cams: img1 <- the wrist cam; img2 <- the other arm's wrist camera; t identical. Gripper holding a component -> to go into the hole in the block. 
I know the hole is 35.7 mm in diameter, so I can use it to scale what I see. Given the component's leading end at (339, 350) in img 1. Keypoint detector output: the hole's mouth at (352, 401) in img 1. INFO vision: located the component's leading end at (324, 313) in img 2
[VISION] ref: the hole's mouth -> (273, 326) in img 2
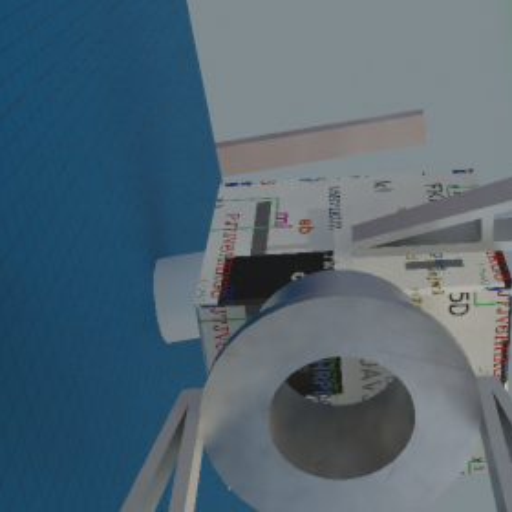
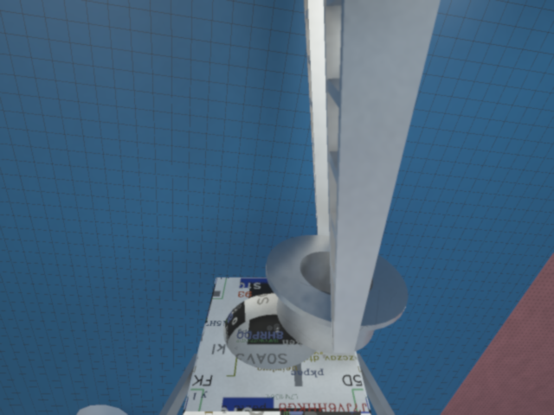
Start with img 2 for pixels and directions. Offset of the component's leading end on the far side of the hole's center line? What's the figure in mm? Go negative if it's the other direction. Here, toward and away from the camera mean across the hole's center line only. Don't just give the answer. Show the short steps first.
Img 2: leading end at (324, 313), hole at (273, 326)
Img 1: leading end at (339, 350), hole at (352, 401)
Let g be the gap along the axis, d the offset away from img 2's camera, and s the offset to the right in img 2
s ≈ 18.1 mm
In img 2 it looks 4.3 mm out along the axis: 0.7 g + 0.71 d - 0.07 s = 4.3
In img 1 it looks -2.0 mm across the axis (right is positive): -1.0 d + 0.08 s = -2.0
Solving: g = 4.5 mm, d = 3.4 mm
=> 3.4
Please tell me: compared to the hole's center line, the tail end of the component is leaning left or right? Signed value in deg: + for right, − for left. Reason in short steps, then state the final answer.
Leading end at (324, 313)
10 mm back along its center line: (330, 291)
If it were straight, that would be at (326, 291)
The difference has a component of 4.4 px right
At about 2.93 px/mm, that's 4.4 / 2.93 = 1.5 mm
Its tail end leans asin(1.5 / 10) = 9° that way, so its leading end points left
=> 9
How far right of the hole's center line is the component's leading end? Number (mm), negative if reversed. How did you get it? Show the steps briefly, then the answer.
Leading end at (324, 313), hole at (273, 326)
Gap along the axis ≈ 4.4 mm
Pushed straight in, it lands at (324, 322)
Its miss has a component of 50.4 px right
Scale that way ≈ 2.79 px/mm
Offset = 50.4 / 2.79 = 18.1 mm
=> 18.1
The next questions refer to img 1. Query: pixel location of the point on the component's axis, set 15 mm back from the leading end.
(341, 406)
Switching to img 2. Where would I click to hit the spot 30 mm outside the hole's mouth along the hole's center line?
(273, 257)
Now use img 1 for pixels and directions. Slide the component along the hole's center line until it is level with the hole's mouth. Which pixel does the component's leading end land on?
(338, 333)
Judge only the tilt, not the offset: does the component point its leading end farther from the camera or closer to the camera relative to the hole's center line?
farther
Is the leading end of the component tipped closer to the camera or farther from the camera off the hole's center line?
farther
